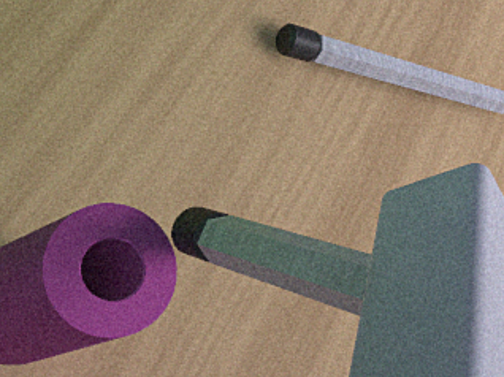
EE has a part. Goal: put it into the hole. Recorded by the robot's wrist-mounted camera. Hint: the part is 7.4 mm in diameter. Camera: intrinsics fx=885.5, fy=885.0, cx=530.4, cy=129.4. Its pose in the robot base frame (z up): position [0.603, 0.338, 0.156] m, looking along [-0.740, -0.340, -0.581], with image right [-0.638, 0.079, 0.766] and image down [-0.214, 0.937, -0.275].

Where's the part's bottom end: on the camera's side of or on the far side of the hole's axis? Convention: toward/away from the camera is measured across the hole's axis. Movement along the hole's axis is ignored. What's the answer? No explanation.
far side
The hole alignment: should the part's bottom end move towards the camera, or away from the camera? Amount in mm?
towards, 12.3 mm
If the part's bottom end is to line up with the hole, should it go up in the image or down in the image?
down
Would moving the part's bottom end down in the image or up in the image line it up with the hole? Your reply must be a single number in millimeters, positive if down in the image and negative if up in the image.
1.4
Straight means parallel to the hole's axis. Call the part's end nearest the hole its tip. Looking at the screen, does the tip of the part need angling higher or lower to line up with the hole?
Lower
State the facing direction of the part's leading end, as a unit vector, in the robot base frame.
[0.02, -0.36, -0.93]
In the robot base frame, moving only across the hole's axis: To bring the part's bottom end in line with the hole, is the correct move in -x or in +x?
+x
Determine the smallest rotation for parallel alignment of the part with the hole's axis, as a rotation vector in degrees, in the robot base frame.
[21, 1, 0]
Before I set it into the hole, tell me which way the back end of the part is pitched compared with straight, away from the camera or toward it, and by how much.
Toward the camera by 8.9°
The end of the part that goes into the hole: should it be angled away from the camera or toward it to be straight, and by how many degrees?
Toward the camera, 8.9°
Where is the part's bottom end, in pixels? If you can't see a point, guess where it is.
[191, 229]
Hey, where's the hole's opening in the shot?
[113, 269]
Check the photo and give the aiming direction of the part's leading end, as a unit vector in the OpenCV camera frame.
[-0.75, -0.09, 0.65]
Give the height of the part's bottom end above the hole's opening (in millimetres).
2.0 mm
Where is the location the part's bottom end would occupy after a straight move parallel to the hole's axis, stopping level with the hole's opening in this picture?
[184, 232]
